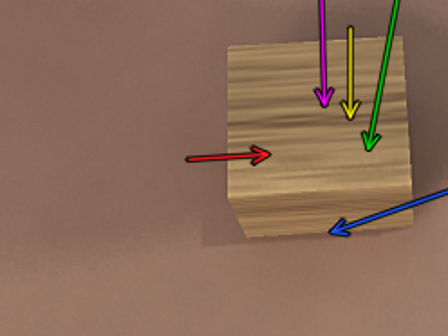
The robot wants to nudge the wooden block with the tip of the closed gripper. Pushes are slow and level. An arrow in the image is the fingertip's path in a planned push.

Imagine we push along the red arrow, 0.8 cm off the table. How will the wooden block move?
It slides along with almost no turn.
